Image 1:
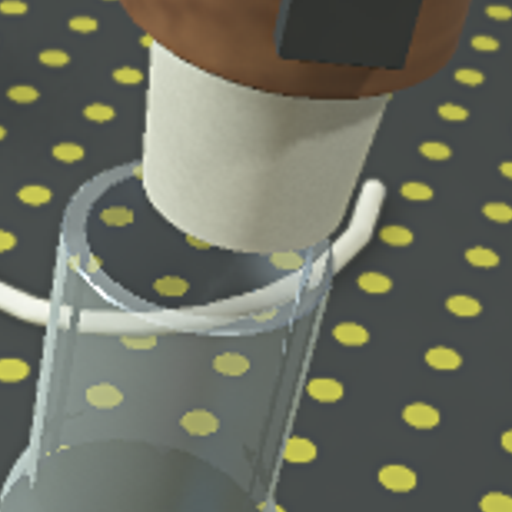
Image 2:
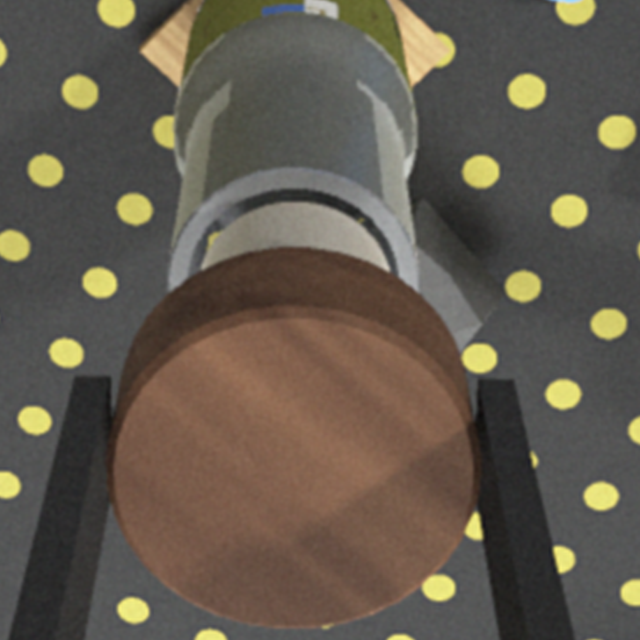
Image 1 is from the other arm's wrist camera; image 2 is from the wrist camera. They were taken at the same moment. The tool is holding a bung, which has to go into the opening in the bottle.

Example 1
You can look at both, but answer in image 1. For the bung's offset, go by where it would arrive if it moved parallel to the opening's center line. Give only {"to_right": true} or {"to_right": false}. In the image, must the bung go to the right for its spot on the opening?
{"to_right": false}

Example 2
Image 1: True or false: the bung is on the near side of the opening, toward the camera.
False

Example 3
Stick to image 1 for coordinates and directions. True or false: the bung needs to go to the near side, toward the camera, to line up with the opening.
True

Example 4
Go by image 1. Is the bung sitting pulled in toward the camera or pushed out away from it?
Pushed out away from the camera, 1 mm.
